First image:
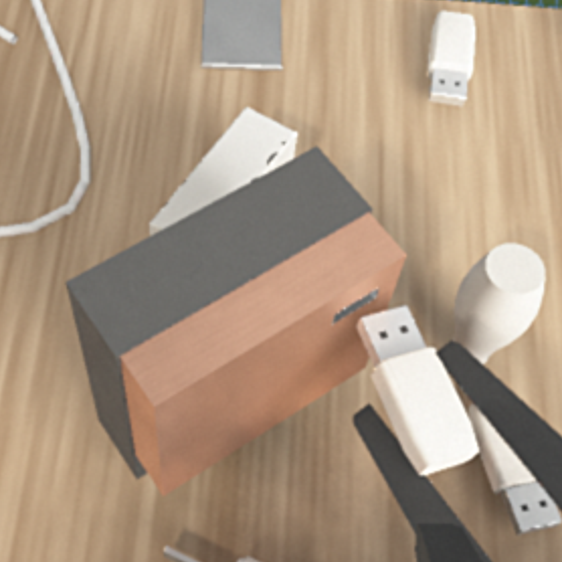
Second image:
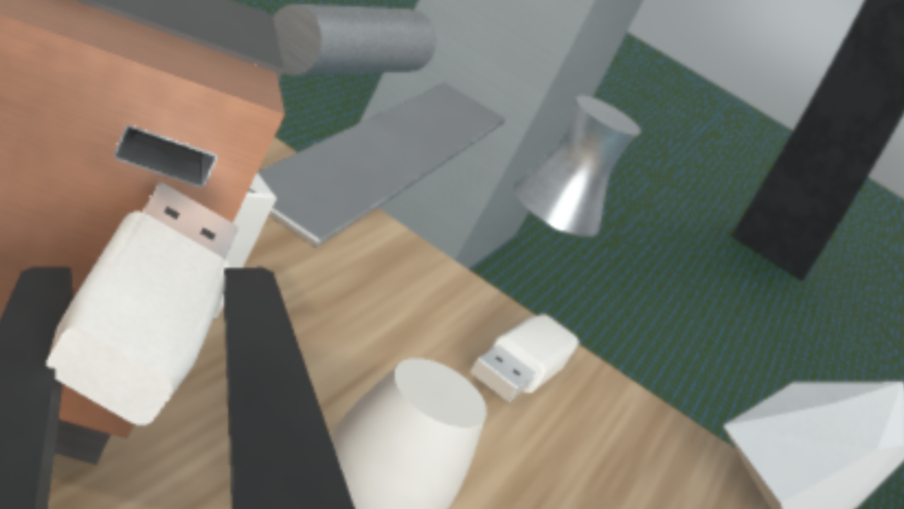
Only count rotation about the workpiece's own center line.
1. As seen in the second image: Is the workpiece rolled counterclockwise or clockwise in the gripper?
Clockwise
